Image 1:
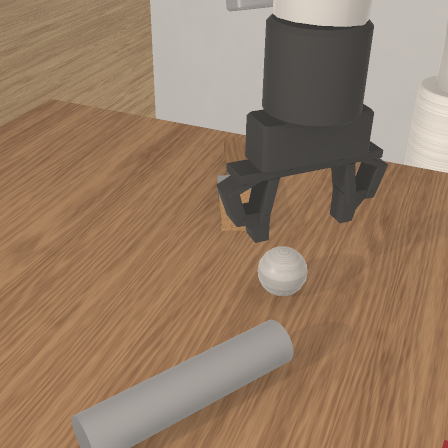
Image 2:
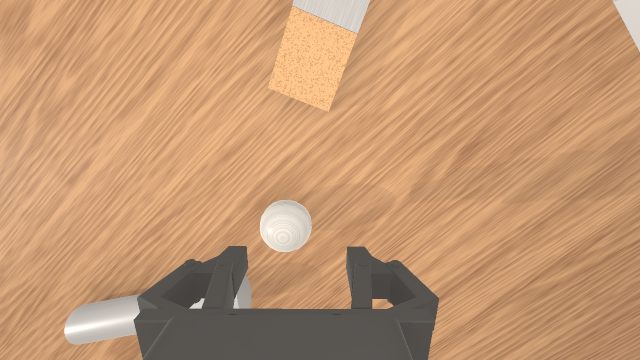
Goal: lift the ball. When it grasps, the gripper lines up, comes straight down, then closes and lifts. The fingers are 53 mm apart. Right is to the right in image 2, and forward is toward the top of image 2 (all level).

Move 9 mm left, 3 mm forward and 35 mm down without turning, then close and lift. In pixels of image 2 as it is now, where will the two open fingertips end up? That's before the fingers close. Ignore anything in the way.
[247, 223] and [327, 224]

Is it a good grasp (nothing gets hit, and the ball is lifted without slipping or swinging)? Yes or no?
Yes
